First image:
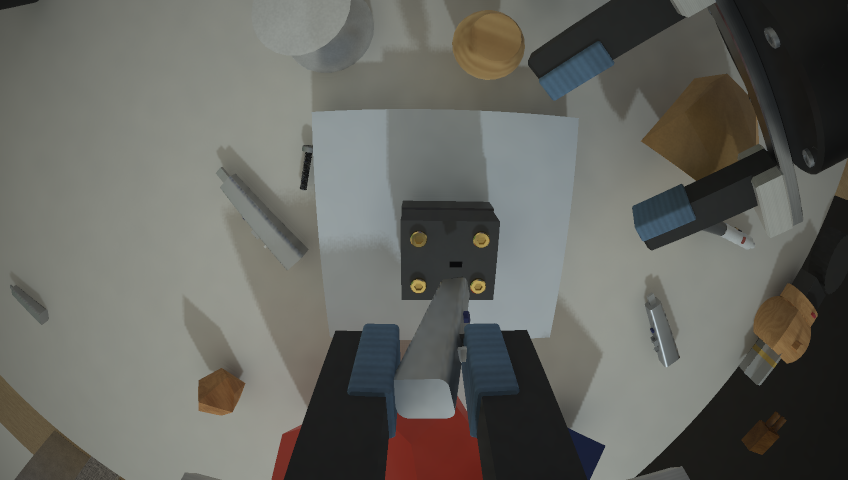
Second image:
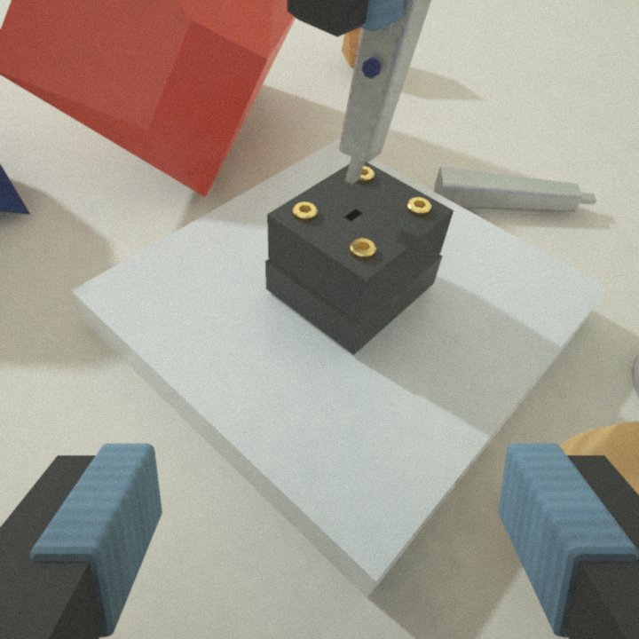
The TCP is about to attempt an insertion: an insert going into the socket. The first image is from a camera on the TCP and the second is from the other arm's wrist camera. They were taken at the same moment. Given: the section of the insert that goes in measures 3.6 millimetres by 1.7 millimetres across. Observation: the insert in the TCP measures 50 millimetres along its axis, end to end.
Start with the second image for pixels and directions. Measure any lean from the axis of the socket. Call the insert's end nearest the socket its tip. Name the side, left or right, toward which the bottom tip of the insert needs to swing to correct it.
right

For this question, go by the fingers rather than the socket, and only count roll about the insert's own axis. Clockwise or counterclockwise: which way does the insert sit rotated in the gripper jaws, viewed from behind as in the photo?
Counterclockwise

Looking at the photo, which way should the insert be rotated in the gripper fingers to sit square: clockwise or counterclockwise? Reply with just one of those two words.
clockwise

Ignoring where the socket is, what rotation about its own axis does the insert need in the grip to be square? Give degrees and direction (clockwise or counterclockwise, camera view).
12° clockwise

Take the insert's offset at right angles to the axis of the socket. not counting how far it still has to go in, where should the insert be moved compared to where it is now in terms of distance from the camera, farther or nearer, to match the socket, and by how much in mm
nearer, 0.8 mm

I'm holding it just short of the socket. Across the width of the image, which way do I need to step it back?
To the right.

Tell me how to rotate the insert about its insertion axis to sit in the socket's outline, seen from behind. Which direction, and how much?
Clockwise, 13 degrees

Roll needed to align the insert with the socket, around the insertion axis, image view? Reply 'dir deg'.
cw 13

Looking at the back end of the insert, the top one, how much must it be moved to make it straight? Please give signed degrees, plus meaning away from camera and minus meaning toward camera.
-9°

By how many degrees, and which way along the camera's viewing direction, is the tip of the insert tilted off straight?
9° toward the camera

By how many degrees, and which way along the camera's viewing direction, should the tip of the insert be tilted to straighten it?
9° away from the camera
